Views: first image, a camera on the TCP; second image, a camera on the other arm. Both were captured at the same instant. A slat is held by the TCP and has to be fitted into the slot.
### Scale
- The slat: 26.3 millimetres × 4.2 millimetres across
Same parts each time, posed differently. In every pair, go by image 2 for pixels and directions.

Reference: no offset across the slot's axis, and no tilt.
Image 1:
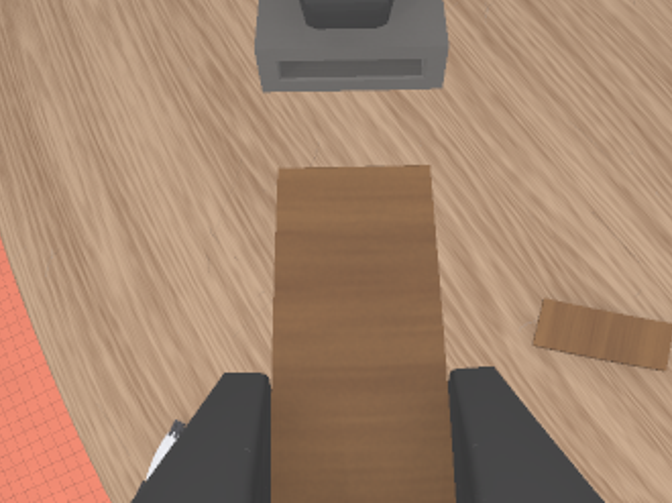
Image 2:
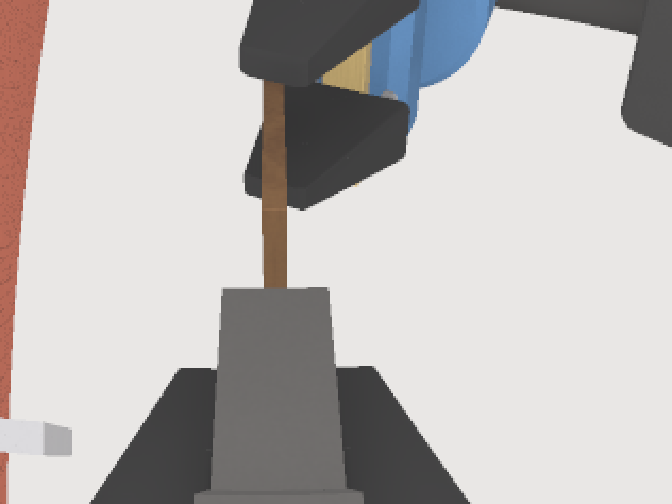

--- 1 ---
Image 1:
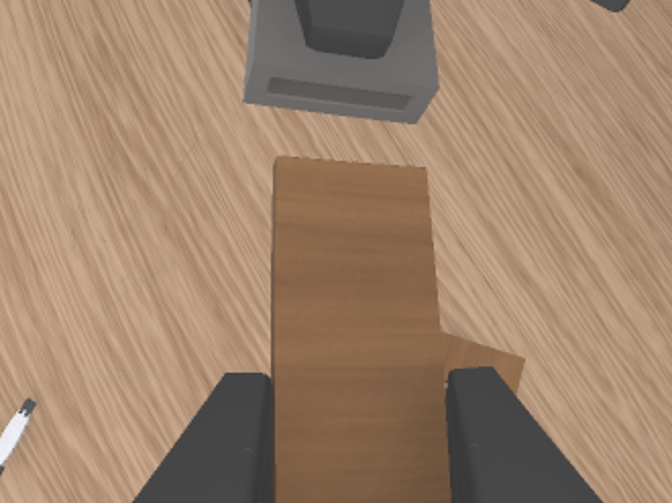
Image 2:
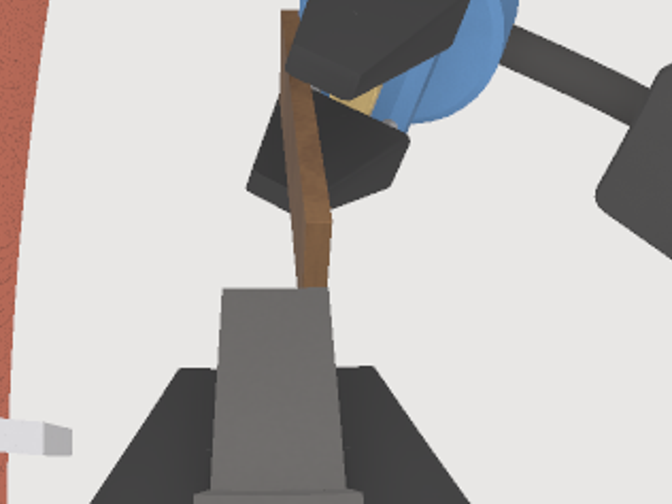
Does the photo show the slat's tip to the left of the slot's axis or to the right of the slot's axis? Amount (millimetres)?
Right, 7 mm
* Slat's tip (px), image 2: [315, 278]

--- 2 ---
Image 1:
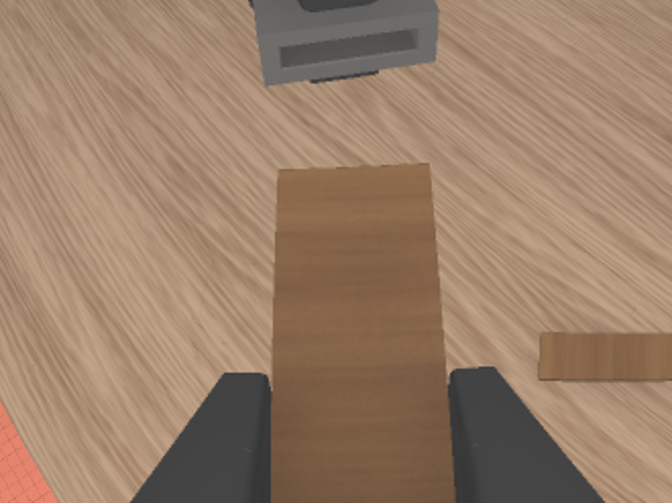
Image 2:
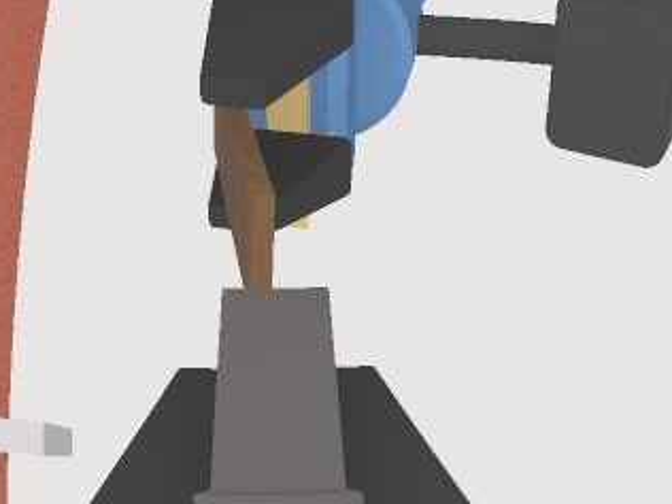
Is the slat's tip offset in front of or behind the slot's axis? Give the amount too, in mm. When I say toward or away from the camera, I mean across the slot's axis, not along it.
Behind, 5 mm
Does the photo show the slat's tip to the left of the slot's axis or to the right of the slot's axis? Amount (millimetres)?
Left, 2 mm
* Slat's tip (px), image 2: [262, 258]

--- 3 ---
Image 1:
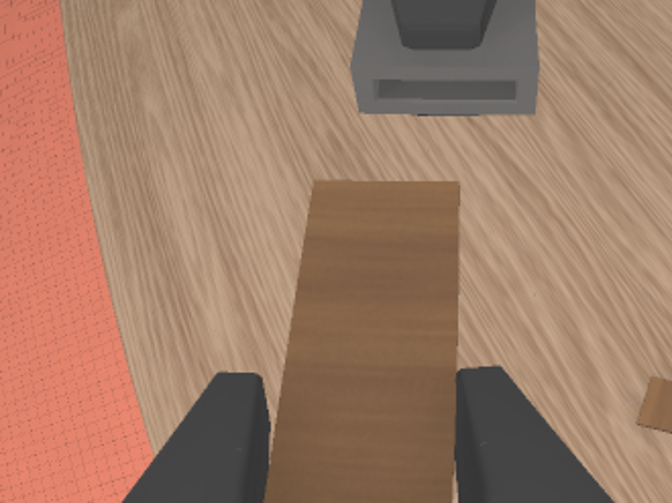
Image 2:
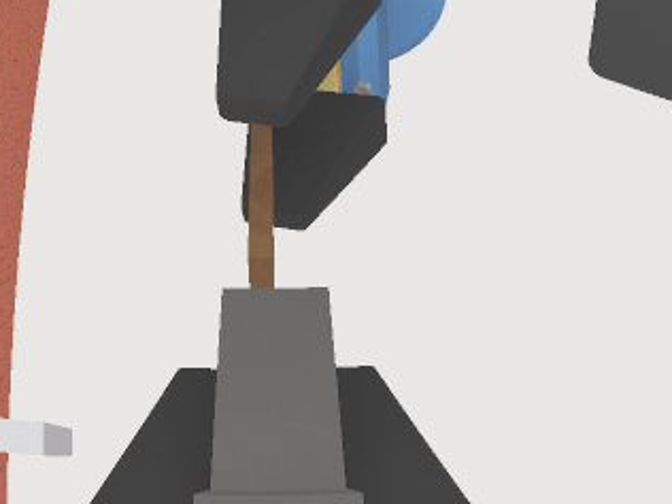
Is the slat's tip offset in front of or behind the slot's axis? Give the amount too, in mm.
Behind, 10 mm
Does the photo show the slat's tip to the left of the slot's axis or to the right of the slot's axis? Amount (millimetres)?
Left, 2 mm
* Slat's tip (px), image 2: [262, 306]

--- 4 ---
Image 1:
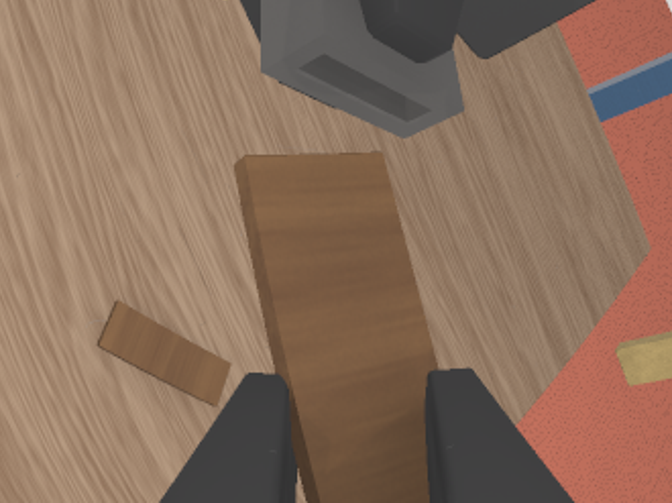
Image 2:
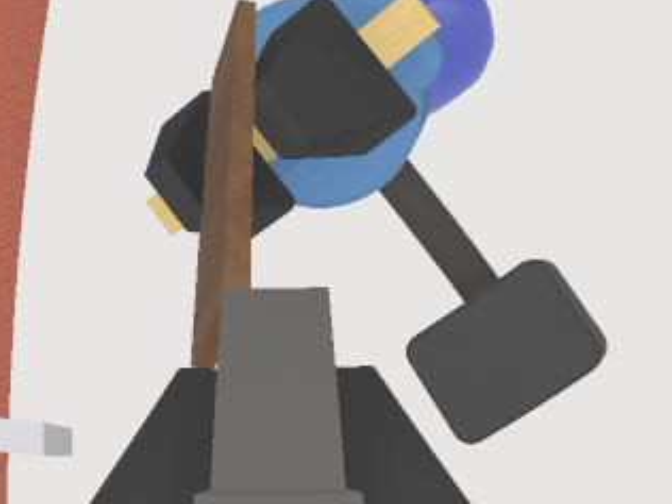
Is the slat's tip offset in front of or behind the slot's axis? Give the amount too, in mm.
Behind, 5 mm
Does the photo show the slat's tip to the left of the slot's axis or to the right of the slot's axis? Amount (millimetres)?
Left, 9 mm
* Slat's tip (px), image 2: [217, 338]
